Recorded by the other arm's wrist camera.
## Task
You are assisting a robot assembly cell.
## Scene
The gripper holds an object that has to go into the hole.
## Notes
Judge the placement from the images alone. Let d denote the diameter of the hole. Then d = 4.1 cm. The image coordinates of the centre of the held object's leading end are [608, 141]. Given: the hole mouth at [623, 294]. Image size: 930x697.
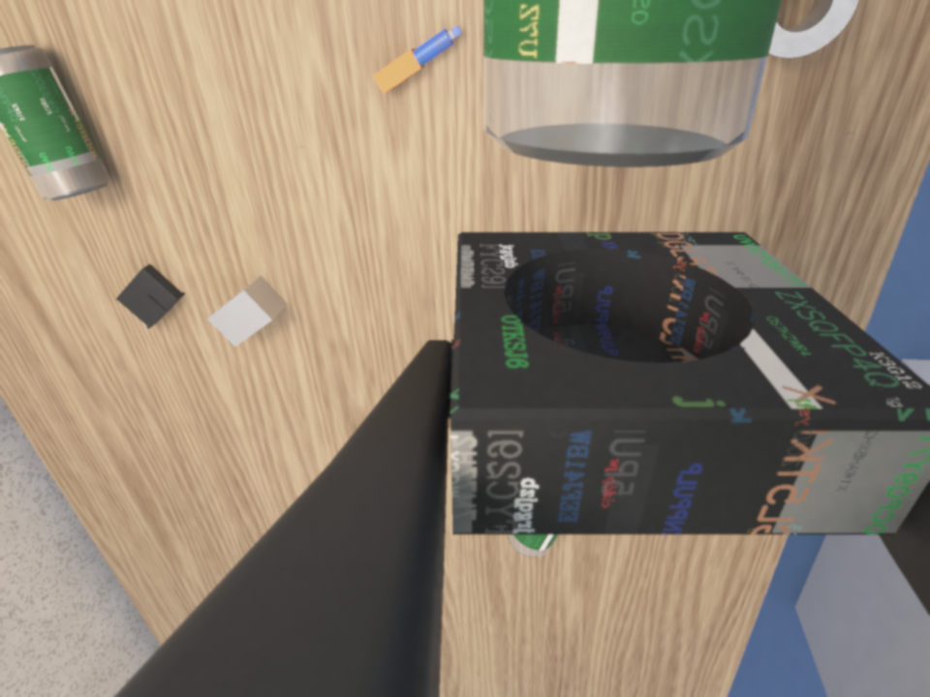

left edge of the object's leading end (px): [500, 137]
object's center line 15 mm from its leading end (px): [622, 21]
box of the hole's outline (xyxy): [504, 248, 754, 362]
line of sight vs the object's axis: 80°
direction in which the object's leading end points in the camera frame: [0.01, 0.86, 0.51]
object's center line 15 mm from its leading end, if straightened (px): [624, 21]
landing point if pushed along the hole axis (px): [587, 296]
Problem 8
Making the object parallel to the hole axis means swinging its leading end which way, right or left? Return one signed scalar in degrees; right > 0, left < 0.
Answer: -1
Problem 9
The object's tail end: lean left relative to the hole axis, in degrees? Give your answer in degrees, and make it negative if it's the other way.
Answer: 1
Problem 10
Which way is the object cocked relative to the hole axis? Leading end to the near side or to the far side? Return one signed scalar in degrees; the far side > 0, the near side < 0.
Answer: -1
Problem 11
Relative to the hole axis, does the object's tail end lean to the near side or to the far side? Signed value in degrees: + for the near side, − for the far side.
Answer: -1
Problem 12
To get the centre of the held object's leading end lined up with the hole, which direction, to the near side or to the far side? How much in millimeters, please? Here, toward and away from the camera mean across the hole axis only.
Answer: far side, 2 mm
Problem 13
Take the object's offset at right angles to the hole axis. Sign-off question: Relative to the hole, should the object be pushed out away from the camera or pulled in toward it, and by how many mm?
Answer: Out away from the camera, 2 mm
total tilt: 2°
